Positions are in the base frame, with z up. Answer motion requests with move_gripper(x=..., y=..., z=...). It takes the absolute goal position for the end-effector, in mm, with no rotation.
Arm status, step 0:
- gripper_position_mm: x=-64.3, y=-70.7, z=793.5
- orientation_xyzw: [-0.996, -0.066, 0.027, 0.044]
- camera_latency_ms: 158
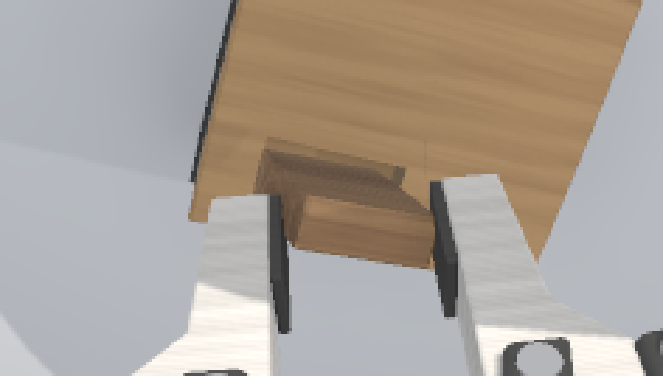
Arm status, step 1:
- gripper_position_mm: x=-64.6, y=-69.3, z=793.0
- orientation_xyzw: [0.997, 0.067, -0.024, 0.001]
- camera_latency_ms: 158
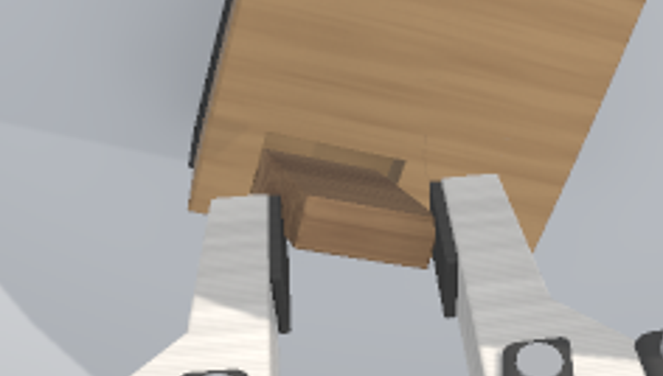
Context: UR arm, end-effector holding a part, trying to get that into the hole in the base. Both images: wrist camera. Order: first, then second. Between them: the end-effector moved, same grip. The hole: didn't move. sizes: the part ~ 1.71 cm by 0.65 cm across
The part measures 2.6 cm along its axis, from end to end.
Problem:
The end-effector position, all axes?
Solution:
x=-64.6, y=-69.3, z=793.0
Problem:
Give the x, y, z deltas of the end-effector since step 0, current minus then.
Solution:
x=-0.3, y=1.4, z=-0.5
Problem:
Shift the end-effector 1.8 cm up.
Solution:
move_gripper(x=-64.6, y=-69.3, z=811.0)
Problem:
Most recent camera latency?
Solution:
158 ms
